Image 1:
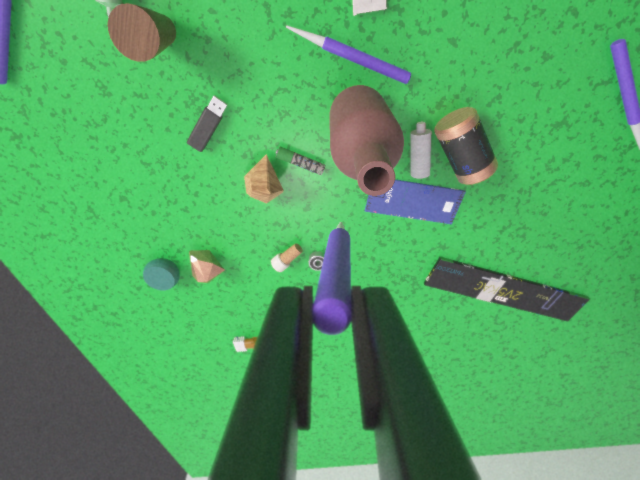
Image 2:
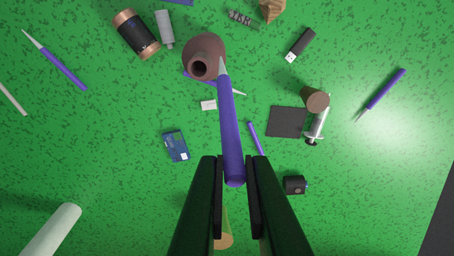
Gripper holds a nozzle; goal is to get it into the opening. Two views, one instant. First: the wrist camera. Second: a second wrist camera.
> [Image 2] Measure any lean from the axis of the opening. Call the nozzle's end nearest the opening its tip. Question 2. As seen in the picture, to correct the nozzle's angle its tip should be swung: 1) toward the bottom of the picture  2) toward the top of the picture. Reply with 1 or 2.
1
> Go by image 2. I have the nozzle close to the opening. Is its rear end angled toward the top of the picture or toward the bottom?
Bottom
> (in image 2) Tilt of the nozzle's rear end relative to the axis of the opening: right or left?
Right
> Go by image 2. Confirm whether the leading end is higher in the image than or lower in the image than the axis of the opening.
Higher
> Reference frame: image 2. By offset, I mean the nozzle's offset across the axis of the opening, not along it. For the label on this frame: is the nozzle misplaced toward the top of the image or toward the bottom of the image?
Top
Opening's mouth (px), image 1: (376, 179)
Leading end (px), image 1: (341, 223)
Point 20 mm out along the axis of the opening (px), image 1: (381, 195)
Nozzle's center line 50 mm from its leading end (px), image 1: (338, 252)
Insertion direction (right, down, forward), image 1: [0.02, -0.55, 0.83]
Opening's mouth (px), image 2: (198, 68)
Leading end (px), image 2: (220, 57)
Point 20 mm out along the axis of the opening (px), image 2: (196, 74)
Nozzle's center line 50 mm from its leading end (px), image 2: (225, 100)
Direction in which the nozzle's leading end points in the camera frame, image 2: [-0.08, -0.72, 0.69]
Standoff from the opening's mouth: 24.2 mm
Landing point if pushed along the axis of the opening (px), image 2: (220, 52)
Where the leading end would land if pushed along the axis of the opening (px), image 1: (339, 200)
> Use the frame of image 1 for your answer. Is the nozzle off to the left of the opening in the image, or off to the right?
It's off to the left.
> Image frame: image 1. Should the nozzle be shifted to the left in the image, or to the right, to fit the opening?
It should be shifted to the right.
